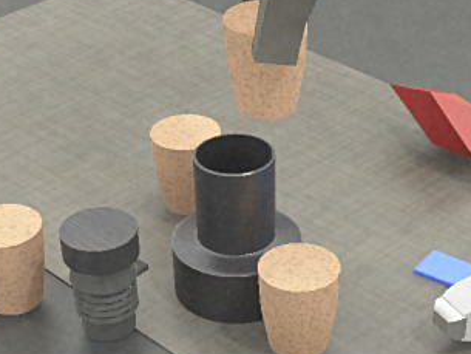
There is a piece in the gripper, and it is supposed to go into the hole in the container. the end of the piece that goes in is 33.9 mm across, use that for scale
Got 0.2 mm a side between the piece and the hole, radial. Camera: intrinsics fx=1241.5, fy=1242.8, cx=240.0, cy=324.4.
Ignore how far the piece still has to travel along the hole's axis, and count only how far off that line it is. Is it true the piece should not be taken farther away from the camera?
Yes
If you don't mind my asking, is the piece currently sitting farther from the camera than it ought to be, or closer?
farther
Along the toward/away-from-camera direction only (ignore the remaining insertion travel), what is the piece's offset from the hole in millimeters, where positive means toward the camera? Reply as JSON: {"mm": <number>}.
{"mm": -10.0}
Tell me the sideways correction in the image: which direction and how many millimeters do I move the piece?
Left, 15.1 mm
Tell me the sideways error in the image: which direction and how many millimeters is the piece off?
Right, 15.1 mm
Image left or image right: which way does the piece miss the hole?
Image right
